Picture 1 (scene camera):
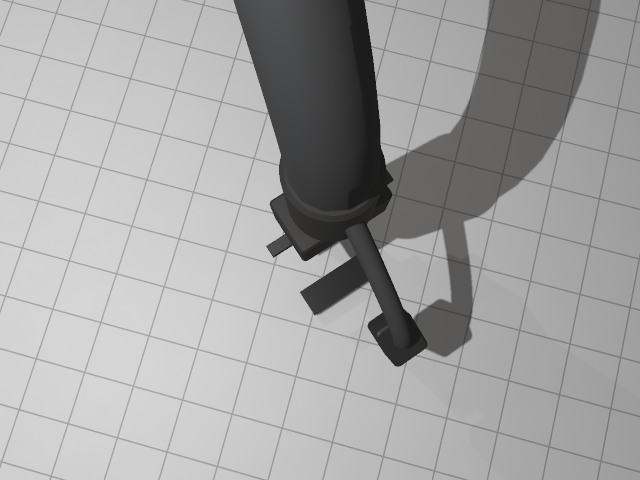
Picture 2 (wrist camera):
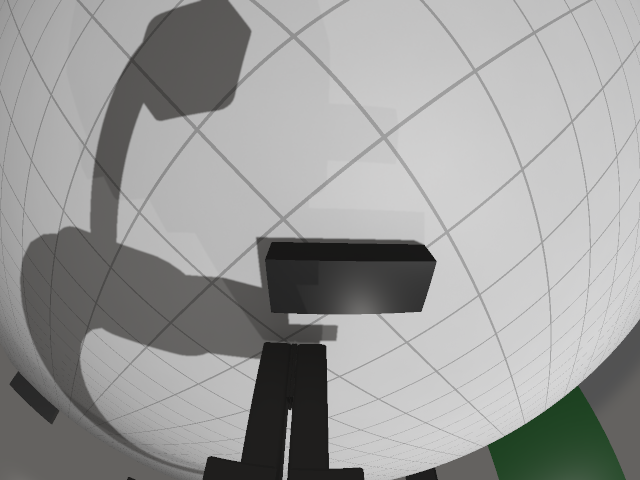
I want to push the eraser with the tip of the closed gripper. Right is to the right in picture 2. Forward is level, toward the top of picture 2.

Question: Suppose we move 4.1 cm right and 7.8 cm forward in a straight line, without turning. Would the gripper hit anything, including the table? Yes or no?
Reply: Yes
